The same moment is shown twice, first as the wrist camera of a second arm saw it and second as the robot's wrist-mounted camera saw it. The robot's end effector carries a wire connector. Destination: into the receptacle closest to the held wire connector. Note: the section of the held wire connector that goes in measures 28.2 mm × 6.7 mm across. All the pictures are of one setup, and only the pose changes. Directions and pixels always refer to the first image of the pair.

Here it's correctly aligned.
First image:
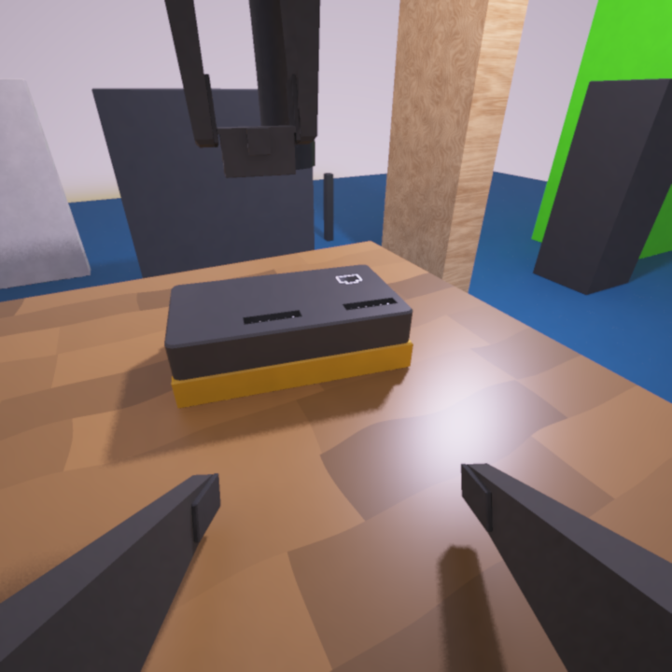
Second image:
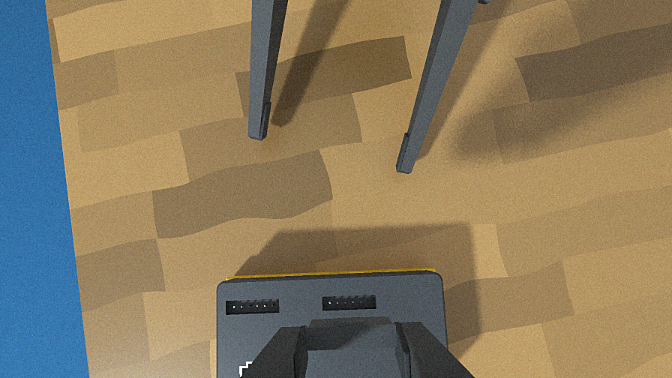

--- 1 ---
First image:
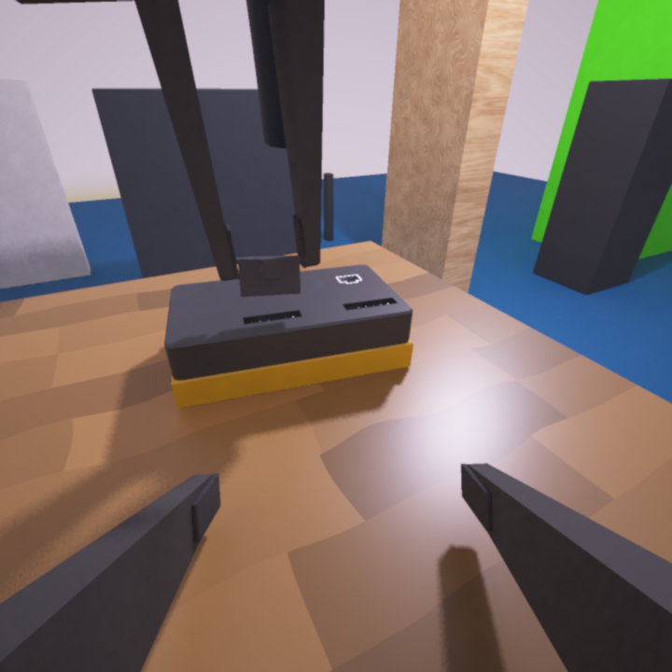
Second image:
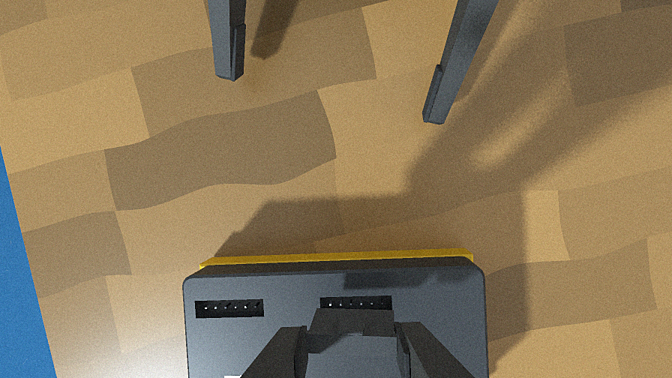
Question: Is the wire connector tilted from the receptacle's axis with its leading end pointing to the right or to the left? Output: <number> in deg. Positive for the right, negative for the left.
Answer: -2

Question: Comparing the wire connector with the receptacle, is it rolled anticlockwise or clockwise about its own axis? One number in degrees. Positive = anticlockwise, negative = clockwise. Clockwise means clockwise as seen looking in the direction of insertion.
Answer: -2

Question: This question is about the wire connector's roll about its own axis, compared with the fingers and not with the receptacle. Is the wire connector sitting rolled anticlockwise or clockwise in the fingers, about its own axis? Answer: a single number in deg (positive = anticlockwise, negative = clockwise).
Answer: 0

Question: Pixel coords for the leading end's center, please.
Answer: (270,293)

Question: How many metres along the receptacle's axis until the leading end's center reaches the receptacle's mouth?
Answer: 0.0128 m

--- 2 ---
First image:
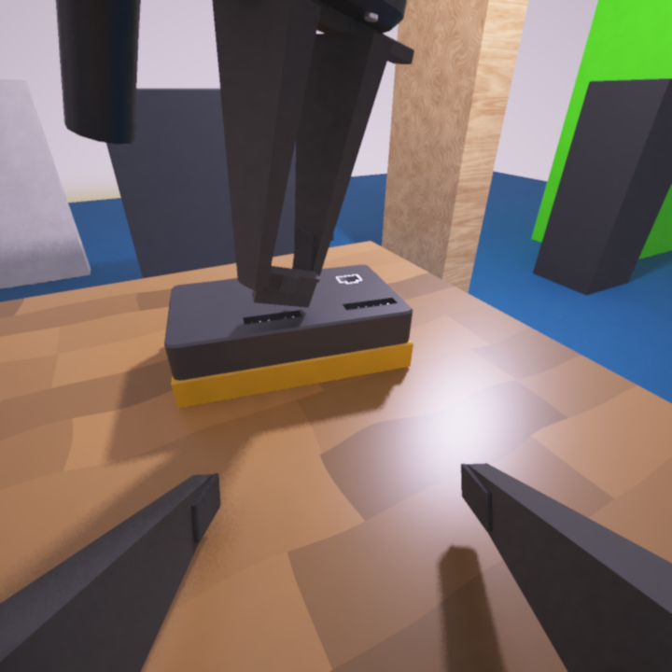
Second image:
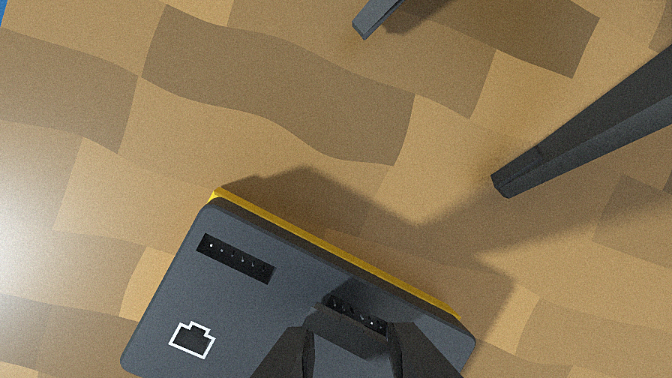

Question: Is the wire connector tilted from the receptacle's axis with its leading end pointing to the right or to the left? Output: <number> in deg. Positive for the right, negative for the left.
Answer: -17

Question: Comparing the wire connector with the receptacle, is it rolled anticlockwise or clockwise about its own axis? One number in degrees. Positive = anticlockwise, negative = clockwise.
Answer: 2

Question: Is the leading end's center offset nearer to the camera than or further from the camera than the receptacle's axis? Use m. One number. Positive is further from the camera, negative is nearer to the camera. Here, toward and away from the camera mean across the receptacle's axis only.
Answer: 0.0036

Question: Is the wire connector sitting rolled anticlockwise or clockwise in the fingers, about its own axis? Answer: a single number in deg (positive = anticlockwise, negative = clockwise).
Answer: -29

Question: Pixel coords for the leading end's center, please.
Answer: (280,301)

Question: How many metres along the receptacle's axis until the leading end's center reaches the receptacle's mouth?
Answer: 0.0064 m

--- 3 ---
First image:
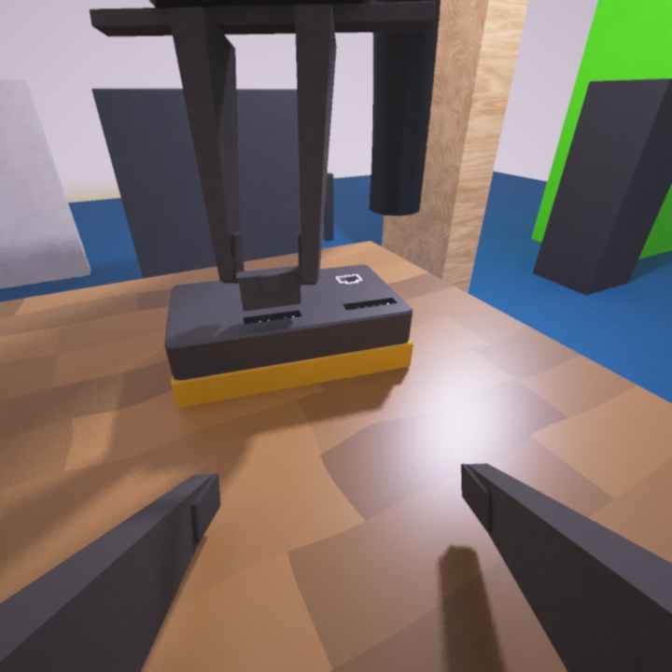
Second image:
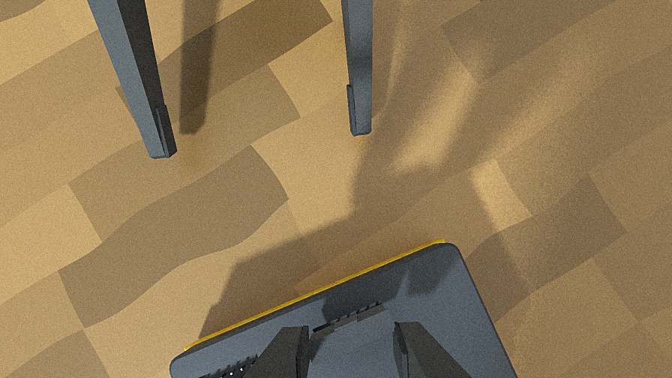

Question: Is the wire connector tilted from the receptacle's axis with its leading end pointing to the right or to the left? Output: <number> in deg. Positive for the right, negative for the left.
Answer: 0

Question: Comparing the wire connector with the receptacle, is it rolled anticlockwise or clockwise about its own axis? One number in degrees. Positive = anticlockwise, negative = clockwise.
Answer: 0

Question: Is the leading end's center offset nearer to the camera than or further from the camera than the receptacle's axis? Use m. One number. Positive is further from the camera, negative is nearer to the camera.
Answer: 0.0000

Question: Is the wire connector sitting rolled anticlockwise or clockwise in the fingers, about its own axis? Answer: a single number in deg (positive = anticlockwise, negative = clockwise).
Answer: 20

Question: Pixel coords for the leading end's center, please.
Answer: (271,304)

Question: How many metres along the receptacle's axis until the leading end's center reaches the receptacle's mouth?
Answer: 0.0068 m
